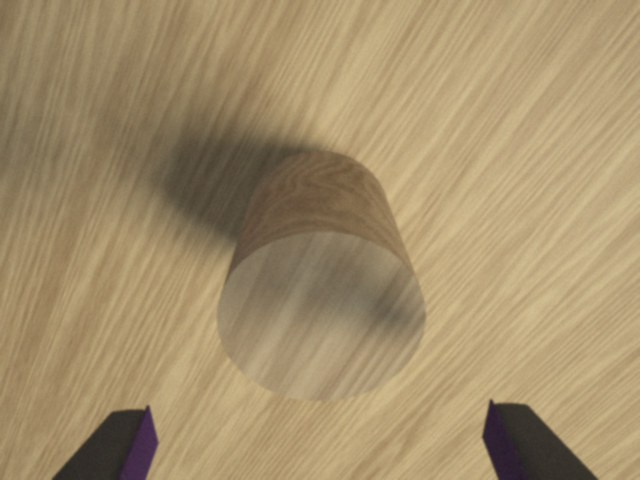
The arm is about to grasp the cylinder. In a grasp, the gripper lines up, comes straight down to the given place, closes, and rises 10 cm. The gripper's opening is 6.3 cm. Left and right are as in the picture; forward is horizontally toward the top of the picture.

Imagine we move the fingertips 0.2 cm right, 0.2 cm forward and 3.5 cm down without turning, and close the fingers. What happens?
It's held firmly, and lifts cleanly.
